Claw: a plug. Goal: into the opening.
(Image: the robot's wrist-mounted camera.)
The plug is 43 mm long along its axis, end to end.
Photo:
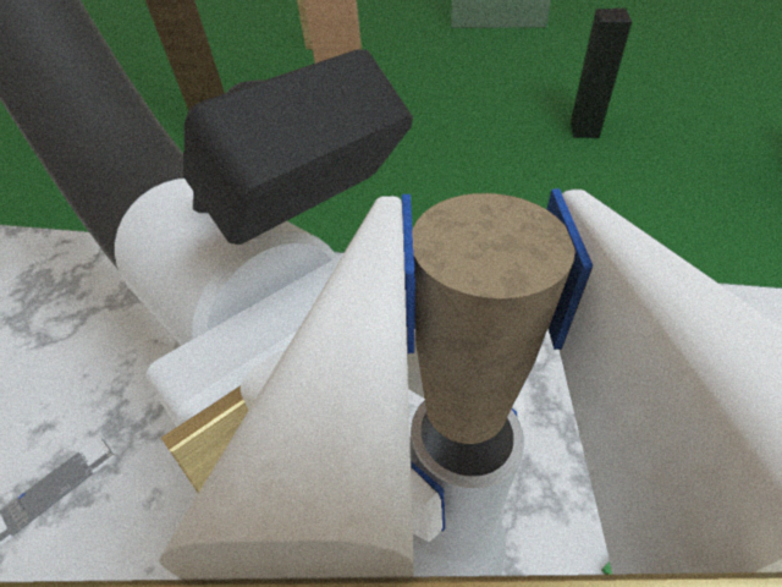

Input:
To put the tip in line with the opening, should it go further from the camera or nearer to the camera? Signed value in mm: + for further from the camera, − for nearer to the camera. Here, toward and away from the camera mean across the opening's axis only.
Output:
2.9
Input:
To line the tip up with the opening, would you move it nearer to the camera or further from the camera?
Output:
Further
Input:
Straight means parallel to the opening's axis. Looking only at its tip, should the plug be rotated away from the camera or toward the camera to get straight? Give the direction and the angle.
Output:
Toward the camera, 4°
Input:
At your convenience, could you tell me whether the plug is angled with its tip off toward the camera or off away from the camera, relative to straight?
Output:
Away
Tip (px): (465, 405)
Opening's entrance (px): (467, 431)
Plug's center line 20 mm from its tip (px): (475, 344)
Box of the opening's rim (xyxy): [421, 393, 514, 476]
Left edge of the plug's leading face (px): (426, 396)
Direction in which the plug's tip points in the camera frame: [0.04, 0.69, 0.72]
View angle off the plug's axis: 31°
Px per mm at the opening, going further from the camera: 3.9
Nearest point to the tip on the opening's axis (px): (474, 395)
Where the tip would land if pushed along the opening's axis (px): (459, 441)
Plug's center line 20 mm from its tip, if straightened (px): (478, 339)
